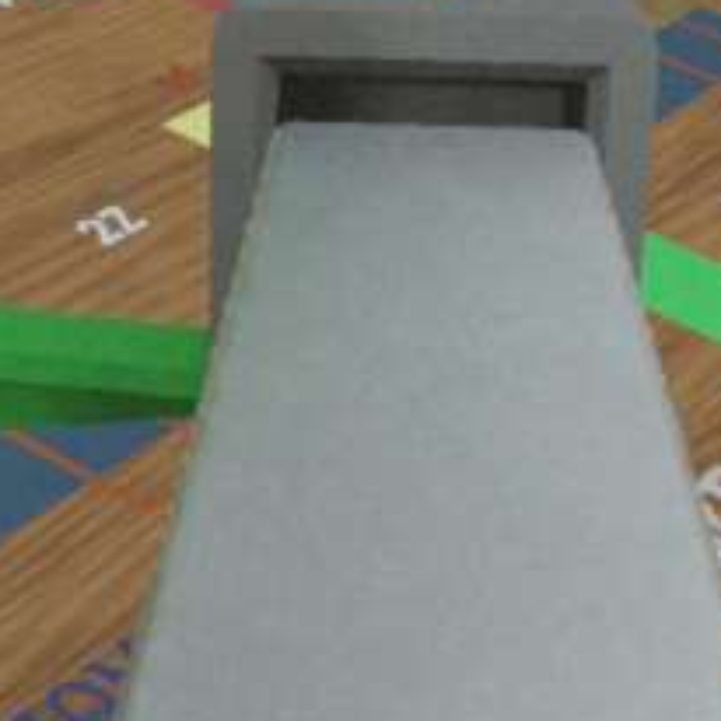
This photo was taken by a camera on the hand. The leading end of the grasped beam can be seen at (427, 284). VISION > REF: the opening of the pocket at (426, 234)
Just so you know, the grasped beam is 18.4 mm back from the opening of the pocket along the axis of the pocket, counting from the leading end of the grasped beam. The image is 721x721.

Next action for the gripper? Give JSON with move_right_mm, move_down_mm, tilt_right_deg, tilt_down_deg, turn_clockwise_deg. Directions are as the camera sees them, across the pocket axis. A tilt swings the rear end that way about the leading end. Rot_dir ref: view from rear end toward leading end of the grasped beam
{"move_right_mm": 0.0, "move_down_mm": 0.0, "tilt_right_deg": 0, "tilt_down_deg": 0, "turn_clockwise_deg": 0}
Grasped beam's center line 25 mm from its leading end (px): (427, 365)
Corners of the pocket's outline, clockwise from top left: (276, 76), (589, 85), (569, 384), (272, 374)
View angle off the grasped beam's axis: 15.9°
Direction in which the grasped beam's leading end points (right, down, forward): [0.04, -0.41, 0.91]
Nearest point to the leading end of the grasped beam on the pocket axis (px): (427, 284)
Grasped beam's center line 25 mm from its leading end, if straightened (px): (427, 365)
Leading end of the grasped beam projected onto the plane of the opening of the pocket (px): (426, 234)
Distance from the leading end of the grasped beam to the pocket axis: 0.0 mm
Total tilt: 0.0°
